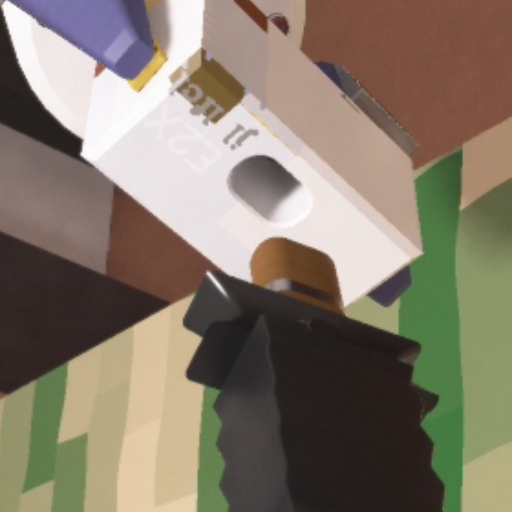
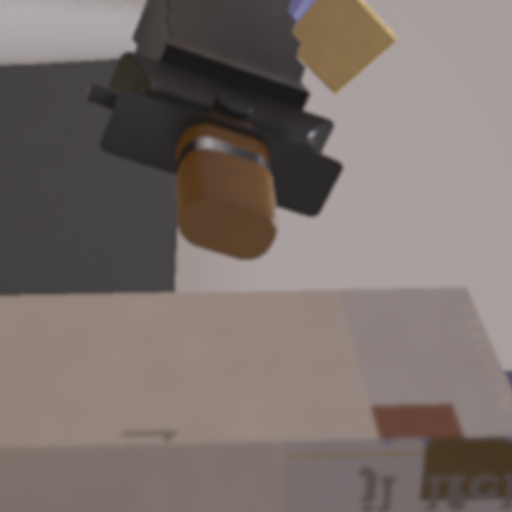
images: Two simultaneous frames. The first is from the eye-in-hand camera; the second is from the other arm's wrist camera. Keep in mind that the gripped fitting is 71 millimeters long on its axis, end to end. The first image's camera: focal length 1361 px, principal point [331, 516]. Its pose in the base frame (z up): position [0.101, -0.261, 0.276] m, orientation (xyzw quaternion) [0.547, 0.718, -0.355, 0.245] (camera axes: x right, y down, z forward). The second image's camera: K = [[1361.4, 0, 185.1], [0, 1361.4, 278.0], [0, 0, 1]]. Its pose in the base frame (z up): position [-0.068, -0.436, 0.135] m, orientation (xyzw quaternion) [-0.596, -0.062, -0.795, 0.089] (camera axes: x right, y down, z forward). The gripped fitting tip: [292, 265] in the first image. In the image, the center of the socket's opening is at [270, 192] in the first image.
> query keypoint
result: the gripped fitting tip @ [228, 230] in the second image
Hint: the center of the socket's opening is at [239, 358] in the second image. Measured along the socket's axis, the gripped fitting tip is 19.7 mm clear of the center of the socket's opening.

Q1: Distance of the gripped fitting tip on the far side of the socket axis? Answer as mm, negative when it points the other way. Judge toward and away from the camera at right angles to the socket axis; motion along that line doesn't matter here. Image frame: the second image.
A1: -3.9
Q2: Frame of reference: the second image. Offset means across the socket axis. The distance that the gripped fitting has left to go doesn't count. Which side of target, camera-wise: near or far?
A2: Near.
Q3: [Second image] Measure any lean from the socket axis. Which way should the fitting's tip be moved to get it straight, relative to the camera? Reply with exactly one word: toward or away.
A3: toward
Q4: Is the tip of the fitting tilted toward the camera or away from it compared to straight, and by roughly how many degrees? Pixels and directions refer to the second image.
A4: Away from the camera, 7°
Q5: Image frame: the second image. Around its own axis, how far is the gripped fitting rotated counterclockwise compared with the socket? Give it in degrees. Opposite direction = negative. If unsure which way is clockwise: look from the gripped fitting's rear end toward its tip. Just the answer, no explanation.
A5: 21
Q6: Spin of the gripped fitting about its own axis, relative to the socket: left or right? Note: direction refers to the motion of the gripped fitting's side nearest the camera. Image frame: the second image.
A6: right
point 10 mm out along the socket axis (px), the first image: [270, 236]
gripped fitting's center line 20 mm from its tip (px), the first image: [308, 359]
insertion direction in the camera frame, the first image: [-0.03, -0.74, 0.67]
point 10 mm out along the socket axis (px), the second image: [233, 306]
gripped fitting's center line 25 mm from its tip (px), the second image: [219, 116]
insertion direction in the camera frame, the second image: [0.03, 0.48, -0.88]
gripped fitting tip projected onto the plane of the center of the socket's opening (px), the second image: [241, 323]
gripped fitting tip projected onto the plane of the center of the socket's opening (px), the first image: [290, 174]
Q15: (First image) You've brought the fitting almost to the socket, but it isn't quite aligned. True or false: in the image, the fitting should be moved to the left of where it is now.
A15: True
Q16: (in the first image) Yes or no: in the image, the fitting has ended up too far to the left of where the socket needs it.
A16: No
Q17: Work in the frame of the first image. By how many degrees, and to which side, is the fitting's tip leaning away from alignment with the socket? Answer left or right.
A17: 5 degrees, left
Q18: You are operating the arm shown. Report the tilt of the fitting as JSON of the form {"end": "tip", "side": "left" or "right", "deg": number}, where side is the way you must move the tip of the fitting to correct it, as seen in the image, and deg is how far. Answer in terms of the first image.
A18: {"end": "tip", "side": "right", "deg": 5}
